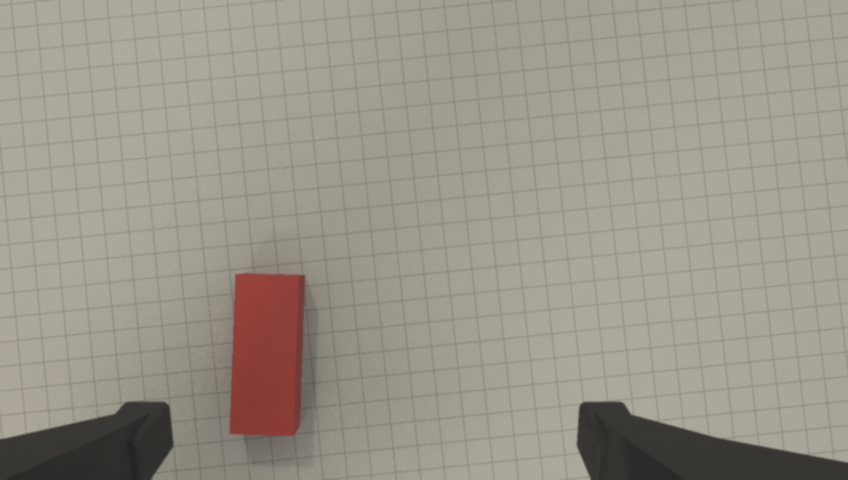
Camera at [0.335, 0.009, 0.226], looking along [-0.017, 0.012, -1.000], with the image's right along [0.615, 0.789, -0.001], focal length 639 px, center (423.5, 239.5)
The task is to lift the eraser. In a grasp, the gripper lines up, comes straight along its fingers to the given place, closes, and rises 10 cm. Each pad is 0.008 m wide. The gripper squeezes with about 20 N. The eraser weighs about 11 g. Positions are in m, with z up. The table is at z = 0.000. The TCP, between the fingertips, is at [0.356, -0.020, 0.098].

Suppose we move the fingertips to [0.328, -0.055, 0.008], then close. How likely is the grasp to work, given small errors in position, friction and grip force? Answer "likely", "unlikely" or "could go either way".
likely
